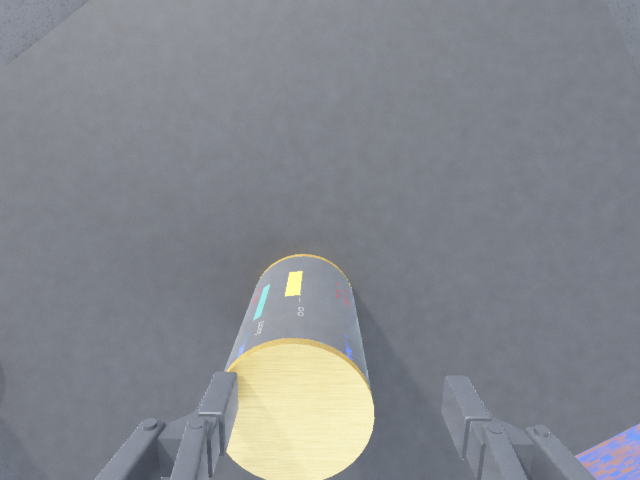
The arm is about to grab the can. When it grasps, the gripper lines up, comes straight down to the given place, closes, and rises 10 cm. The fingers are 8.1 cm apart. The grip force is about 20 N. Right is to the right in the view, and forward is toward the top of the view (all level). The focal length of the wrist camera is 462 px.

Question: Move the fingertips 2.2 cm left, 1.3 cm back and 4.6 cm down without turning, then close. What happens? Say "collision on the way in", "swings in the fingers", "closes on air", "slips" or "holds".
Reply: holds

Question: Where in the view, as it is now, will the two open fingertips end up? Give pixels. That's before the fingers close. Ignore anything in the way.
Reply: (210, 362) and (372, 364)

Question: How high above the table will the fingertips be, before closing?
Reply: 7.9 cm

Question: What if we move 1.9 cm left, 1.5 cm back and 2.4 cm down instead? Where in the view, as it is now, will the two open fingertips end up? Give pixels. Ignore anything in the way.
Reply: (207, 389) and (386, 392)

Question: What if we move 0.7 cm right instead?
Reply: (254, 391) and (459, 394)
